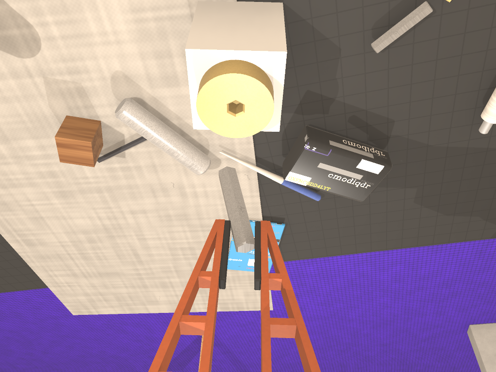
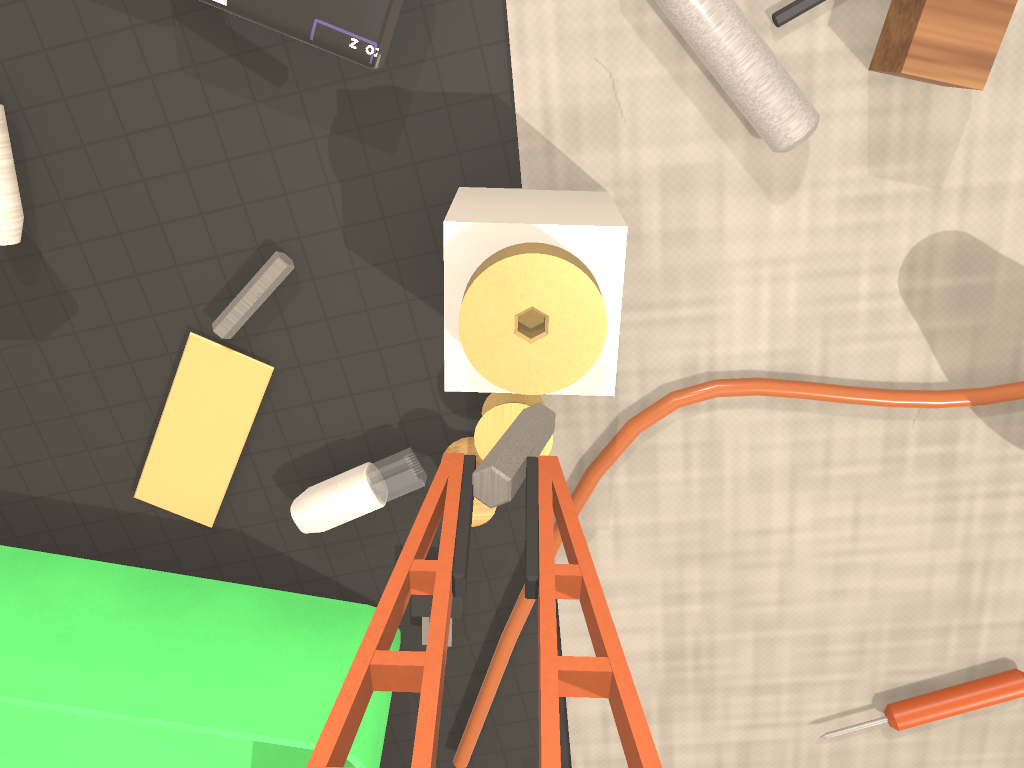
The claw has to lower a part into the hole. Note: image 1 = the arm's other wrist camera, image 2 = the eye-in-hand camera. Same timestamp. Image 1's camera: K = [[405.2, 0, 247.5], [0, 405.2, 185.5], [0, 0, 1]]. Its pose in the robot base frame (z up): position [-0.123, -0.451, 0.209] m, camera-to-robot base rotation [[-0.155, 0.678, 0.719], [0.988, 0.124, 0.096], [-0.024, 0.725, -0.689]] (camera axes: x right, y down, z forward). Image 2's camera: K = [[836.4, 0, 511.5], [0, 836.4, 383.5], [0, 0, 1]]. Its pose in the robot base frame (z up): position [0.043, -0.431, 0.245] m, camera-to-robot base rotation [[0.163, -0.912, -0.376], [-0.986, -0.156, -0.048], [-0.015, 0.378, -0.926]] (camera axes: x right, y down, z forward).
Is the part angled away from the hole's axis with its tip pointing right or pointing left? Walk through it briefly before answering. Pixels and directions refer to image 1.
Tip at (226, 171)
30 mm back along its center line: (244, 242)
If it were straight, that would be at (221, 239)
The difference has a component of 23.8 px right
At about 3.18 px/mm, that's 23.8 / 3.18 = 7.5 mm
Its back end leans asin(7.5 / 30) = 14° that way, so its tip points left
=> Left
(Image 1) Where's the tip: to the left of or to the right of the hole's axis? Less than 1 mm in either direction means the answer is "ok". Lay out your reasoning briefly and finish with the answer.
Tip at (226, 171), hole at (235, 108)
Gap along the axis ≈ 44.0 mm
Pushed straight in, it lands at (232, 101)
Its miss has a component of 3.5 px left
Scale that way ≈ 2.27 px/mm
Offset = 3.5 / 2.27 = 1.5 mm
=> Left
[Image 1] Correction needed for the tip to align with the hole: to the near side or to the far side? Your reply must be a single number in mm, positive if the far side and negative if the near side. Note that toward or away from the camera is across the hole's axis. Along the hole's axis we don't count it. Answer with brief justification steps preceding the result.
Image 1: tip at (226, 171), hole at (235, 108)
Image 2: tip at (539, 419), hole at (531, 325)
Let g be the gap along the axis, d the offset away from image 1's camera, and s the offset to the right in image 1
s ≈ -1.6 mm
In image 1 it looks 22.7 mm out along the axis: 0.58 g + 0.81 d + 0.01 s = 22.7
In image 2 it looks 17.4 mm out along the axis: 0.31 g - 0.94 d - 0.12 s = 17.4
Solving: g = 44.3 mm, d = -3.7 mm
=> +3.7
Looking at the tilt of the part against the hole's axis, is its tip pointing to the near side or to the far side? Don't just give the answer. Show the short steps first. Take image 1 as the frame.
If it were straight, the part would be seen about 45° from end-on
It's seen about 50° from end-on
Its back end leans 50 - 45 = 5° to the far side, so its tip points to the near side
=> Near side
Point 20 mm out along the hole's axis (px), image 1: (233, 137)
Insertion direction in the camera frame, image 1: [0.02, -0.72, 0.69]
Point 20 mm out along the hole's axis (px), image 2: (532, 355)
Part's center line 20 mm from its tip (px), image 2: (511, 458)
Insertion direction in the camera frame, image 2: [0.01, -0.38, 0.93]
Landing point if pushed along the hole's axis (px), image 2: (536, 340)
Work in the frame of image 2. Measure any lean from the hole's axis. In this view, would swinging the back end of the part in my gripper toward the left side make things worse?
Yes
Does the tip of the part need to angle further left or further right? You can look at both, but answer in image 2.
Further left
